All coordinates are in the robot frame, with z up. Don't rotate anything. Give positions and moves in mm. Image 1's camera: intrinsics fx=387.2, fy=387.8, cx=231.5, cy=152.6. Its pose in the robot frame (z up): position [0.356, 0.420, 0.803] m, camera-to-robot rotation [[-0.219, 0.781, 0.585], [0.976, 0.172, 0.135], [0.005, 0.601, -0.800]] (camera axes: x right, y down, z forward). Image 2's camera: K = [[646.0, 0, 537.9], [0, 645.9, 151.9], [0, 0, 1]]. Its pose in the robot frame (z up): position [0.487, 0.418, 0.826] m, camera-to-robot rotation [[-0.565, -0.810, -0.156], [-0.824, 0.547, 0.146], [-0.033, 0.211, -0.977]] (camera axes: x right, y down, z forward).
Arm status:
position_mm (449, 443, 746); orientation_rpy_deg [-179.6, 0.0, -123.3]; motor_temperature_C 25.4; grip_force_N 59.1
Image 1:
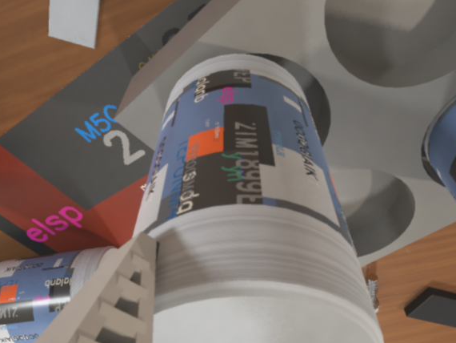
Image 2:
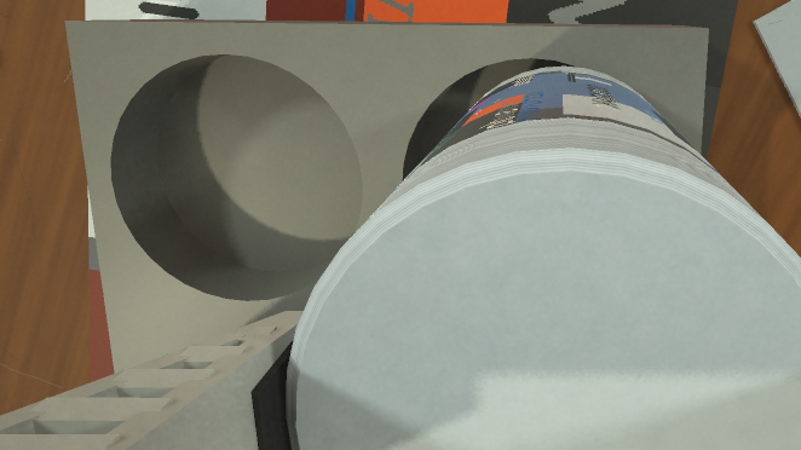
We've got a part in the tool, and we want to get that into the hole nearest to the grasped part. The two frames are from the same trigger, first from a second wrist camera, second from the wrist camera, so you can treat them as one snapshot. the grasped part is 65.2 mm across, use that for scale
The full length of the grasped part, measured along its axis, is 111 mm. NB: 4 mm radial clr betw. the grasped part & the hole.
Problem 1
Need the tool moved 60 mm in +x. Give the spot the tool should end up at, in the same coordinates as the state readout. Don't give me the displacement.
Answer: (509, 443, 746)

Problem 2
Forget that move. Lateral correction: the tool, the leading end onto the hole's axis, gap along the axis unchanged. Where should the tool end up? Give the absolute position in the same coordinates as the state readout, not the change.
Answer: (452, 452, 746)

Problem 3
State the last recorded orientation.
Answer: [-179.6, 0.0, -123.3]
